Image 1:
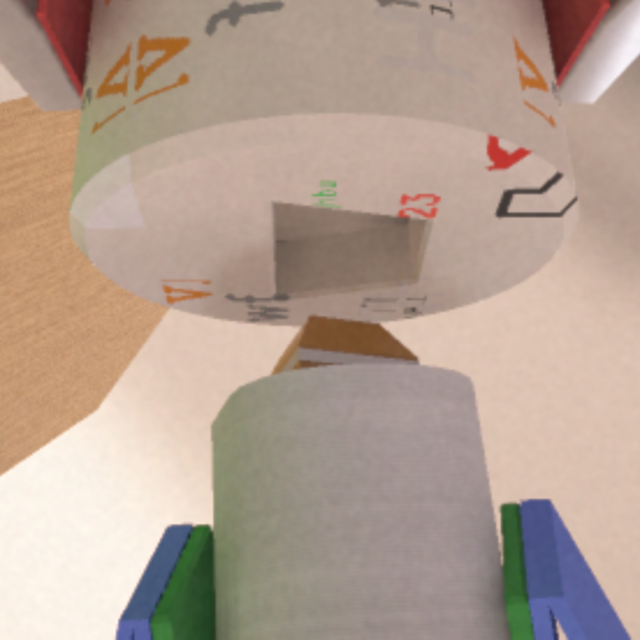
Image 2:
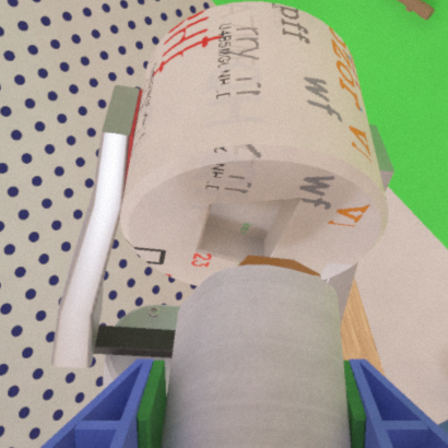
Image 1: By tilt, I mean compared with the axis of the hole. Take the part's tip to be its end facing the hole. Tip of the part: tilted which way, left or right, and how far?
3° to the left

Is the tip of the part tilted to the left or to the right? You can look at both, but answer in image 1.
The tip is tilted to the left.

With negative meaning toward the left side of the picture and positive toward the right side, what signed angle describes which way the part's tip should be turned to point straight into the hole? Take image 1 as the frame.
+3°

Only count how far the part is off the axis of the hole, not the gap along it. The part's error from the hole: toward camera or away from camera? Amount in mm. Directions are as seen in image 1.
Away from camera, 1 mm.

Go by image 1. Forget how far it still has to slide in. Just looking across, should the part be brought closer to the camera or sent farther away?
closer

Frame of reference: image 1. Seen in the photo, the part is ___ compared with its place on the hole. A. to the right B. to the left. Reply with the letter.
B

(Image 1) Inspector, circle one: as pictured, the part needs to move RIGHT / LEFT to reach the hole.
Right
